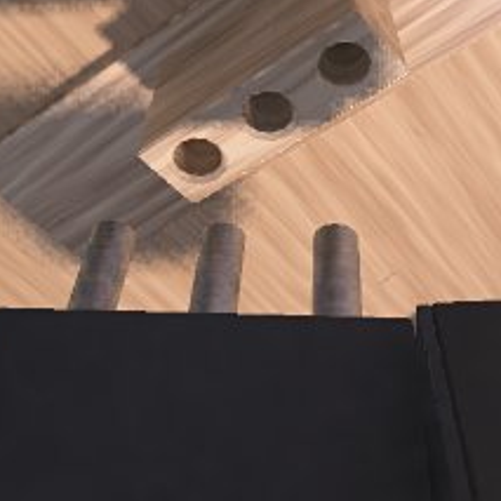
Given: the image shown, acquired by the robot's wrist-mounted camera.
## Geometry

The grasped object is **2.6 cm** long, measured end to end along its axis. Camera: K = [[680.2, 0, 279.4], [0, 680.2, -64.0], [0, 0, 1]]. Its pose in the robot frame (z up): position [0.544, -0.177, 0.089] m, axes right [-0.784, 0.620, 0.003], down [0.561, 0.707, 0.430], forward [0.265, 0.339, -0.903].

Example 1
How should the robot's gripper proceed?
Tilt the grasped object's back end 3 degrees right and 7 degrees towards the camera, pivoting on its leading end. Turn it 35 degrees counterclockwise, as seen from its back end. Move the grasped object 4 mm right and 3 mm towards the camera. Then push it straight in.

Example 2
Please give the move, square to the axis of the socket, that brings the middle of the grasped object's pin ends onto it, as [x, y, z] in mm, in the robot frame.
[-5.3, 0.7, 0.0]

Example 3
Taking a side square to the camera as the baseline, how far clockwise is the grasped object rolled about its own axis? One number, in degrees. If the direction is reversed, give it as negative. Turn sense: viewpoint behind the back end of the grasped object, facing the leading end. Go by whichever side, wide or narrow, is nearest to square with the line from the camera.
-11

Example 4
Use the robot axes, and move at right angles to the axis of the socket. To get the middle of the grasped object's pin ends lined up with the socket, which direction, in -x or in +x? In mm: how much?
-x, 5 mm

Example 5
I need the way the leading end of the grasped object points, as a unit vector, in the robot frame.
[-0.12, -0.05, -0.99]
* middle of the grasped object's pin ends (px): [223, 235]
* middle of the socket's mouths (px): [268, 116]
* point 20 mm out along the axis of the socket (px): [265, 250]
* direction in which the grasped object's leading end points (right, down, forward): [0.06, -0.53, 0.85]
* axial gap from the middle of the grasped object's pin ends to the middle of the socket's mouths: 16 mm
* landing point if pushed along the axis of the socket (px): [232, 133]
